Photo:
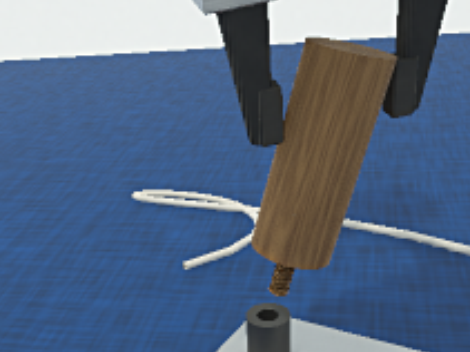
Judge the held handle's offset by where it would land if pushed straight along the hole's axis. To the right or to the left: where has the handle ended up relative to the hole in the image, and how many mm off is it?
To the right, 3.2 mm
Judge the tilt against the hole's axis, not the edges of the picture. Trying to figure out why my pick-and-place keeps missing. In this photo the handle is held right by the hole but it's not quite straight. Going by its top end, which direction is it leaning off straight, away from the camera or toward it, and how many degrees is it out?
Away from the camera, 4°
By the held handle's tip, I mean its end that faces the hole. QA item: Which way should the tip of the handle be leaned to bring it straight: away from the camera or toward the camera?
The tip should be leaned 4° away from the camera.
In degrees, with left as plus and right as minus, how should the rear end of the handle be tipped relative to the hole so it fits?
+16°
